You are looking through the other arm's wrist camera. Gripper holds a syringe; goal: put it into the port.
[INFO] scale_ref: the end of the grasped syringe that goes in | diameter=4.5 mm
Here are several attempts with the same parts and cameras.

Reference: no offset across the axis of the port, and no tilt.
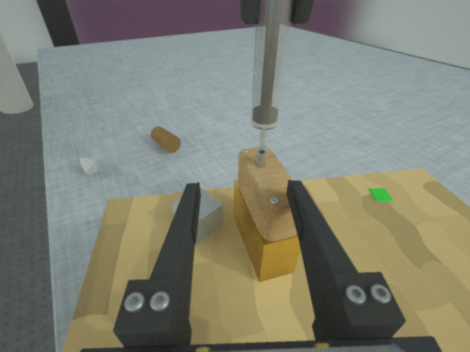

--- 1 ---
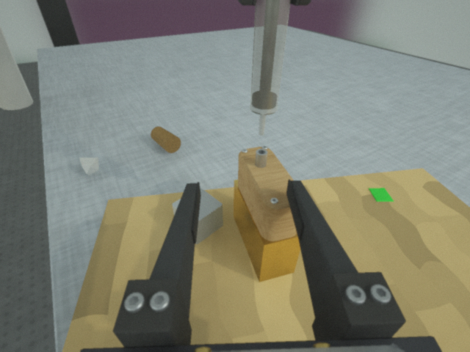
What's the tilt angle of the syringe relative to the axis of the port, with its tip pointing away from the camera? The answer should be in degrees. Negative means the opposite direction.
1

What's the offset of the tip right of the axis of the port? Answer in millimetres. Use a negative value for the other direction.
-1.4

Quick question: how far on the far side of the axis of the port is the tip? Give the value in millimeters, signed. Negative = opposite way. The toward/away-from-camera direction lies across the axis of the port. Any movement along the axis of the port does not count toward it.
6.5
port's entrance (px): [261, 151]
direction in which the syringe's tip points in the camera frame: [-0.01, 0.77, 0.64]
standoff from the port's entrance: 10.5 mm

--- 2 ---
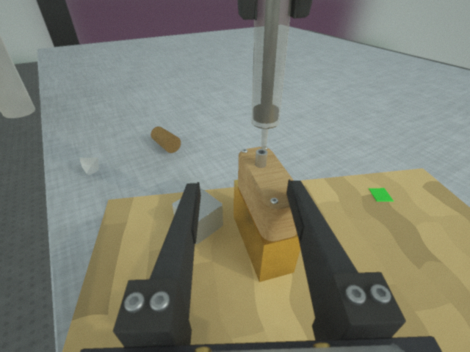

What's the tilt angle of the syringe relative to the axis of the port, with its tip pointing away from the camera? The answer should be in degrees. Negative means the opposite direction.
0

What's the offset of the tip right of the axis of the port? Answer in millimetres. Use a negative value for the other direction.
1.0

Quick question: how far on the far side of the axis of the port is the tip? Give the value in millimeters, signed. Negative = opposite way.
-3.9
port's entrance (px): [261, 151]
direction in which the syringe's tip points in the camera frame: [0.01, 0.78, 0.62]
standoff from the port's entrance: 6.0 mm
